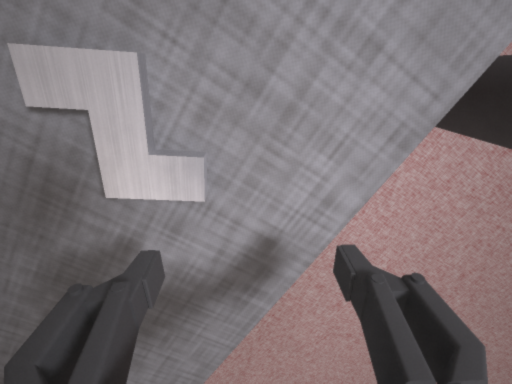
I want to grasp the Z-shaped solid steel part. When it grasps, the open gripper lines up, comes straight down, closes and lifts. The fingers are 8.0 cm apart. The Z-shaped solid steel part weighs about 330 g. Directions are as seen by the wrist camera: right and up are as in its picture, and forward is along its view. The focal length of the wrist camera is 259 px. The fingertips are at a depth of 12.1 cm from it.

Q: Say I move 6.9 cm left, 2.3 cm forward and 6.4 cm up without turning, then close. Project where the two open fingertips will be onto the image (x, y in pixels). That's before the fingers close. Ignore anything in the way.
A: (51, 136) and (197, 134)

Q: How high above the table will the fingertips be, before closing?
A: 0.4 cm

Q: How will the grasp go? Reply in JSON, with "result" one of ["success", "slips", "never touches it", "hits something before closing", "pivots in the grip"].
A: {"result": "success"}
